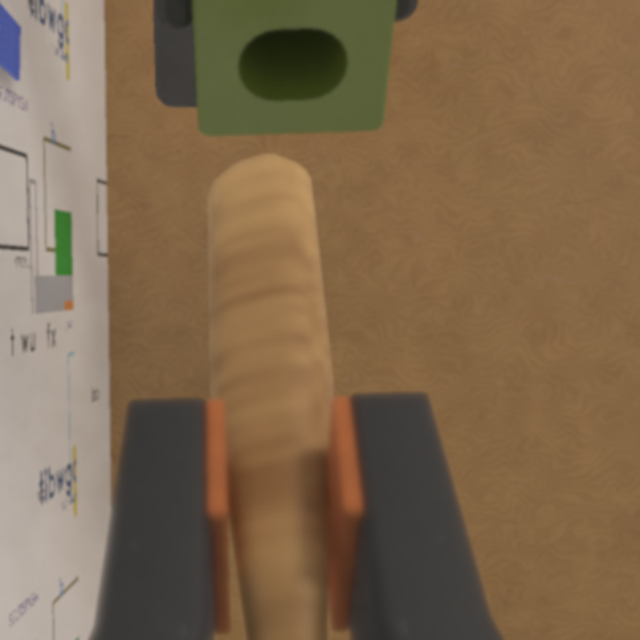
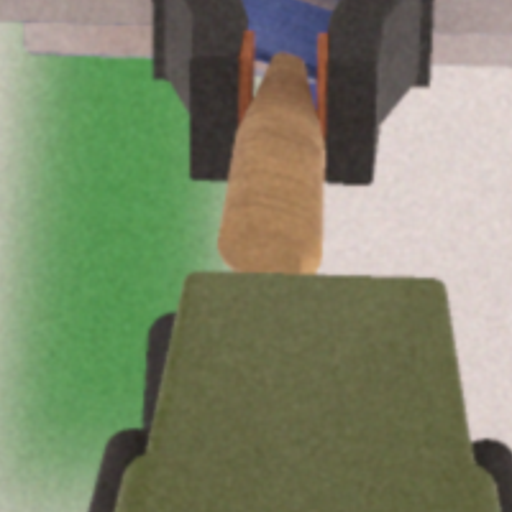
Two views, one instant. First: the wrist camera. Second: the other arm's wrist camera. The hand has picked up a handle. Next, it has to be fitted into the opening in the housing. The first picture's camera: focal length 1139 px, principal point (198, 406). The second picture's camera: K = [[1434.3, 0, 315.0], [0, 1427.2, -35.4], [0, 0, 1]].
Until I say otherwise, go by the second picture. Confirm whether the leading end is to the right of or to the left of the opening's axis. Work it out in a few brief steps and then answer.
Leading end at (268, 262), opening at (312, 373)
Gap along the axis ≈ 24.3 mm
Pushed straight in, it lands at (259, 361)
Its miss has a component of 54.1 px to the left
Scale that way ≈ 8.9 px/mm
Offset = 54.1 / 8.9 = 6.1 mm
Final answer: left
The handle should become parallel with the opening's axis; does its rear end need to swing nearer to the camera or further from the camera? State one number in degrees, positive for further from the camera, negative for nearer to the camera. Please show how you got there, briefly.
Leading end at (268, 262)
50 mm back along its center line: (282, 121)
If it were straight, that would be at (282, 121)
The difference has a component of 0.0 px further from the camera
At about 5.75 px/mm, that's 0.0 / 5.75 = 0.0 mm
Its rear end leans asin(0.0 / 50) = 0° that way
Final answer: 0
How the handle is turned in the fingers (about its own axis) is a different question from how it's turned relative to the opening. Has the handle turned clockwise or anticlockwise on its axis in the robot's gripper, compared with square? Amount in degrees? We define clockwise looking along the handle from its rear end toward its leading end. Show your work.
Across its leading end, its midline runs from (237, 252) to (299, 272)
Square in the fingers, that would run from (236, 261) to (301, 263)
So it's rolled about 18° anticlockwise
Final answer: 18° anticlockwise
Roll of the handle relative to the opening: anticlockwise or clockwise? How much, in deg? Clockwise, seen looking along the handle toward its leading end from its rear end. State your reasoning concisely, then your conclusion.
Across its leading end, its midline runs from (237, 252) to (299, 272)
Matched to the opening, that would run from (236, 261) to (301, 263)
So it's rolled about 18° anticlockwise
Final answer: 18° anticlockwise
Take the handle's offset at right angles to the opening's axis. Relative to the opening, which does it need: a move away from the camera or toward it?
away
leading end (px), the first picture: (258, 174)
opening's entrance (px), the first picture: (292, 65)
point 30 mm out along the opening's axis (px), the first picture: (305, 191)
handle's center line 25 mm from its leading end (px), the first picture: (266, 300)
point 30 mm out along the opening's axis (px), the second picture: (315, 252)
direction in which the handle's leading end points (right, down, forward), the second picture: [-0.01, 0.26, -0.97]
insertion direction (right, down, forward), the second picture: [-0.01, 0.26, -0.97]
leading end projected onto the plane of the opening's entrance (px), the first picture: (252, 74)
